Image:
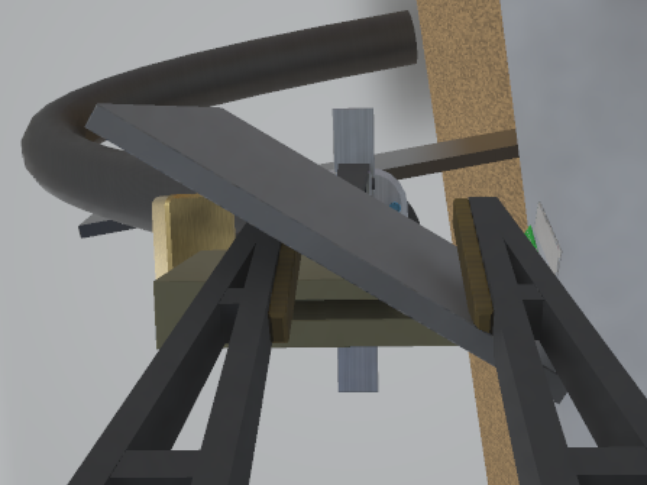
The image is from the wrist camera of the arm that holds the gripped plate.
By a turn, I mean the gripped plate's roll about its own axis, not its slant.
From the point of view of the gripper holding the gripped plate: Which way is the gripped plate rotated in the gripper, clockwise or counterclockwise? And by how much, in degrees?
Clockwise, 32°
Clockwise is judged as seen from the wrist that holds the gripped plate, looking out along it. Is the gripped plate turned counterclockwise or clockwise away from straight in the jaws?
Clockwise
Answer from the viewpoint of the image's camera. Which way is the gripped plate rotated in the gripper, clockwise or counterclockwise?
Clockwise
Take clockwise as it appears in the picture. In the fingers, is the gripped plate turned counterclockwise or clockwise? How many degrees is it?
Clockwise, 32°
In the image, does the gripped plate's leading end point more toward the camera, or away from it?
Away
